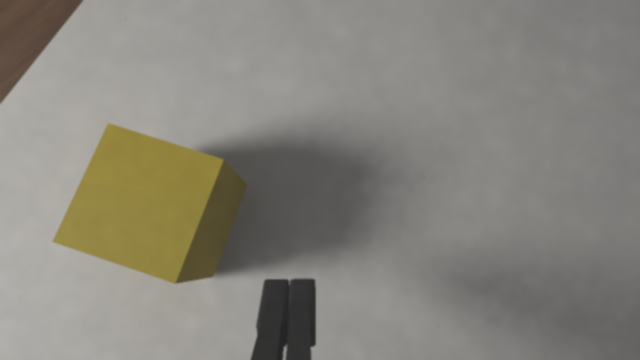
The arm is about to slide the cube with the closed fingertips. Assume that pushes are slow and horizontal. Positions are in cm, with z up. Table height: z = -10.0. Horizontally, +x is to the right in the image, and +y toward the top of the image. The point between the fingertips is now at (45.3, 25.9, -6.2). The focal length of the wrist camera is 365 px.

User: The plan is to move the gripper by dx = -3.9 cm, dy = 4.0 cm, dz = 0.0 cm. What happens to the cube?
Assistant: It slides, and turns counterclockwise by about 20° (seen from above).

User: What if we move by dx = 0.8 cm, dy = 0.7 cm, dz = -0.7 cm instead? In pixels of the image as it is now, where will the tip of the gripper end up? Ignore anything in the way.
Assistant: (313, 268)
